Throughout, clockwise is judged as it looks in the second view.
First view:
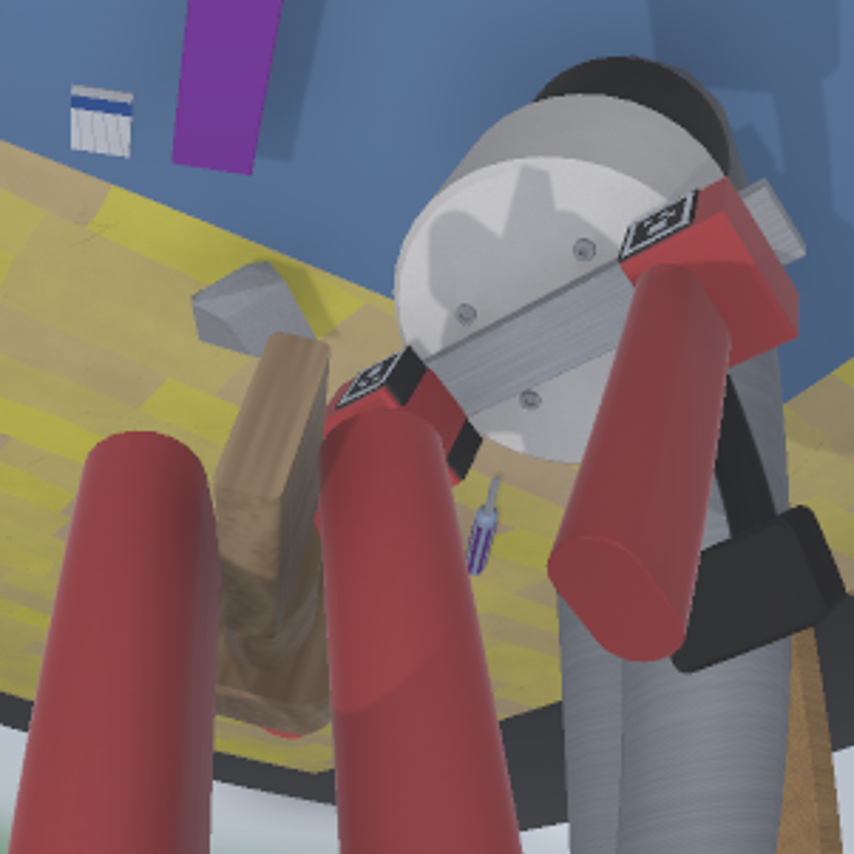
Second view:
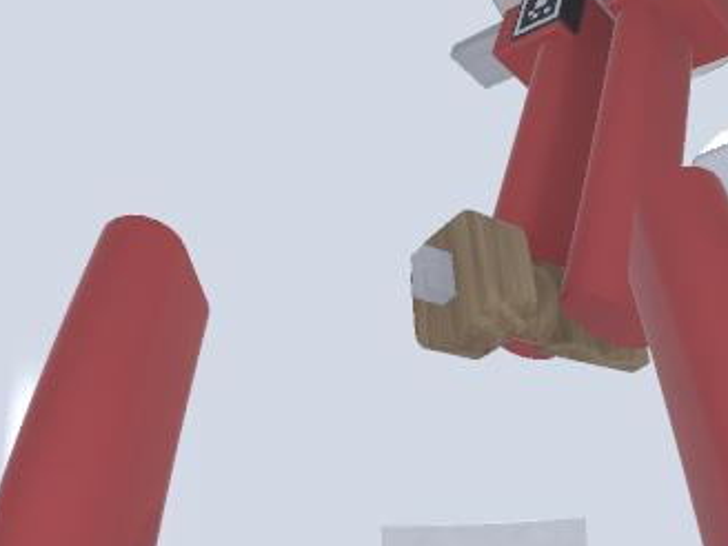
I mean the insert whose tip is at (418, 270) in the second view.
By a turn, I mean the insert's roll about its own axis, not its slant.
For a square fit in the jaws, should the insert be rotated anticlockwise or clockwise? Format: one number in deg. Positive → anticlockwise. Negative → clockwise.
-17.7
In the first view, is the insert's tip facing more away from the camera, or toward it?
away
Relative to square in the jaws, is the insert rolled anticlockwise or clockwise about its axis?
anticlockwise
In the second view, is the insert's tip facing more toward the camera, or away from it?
toward
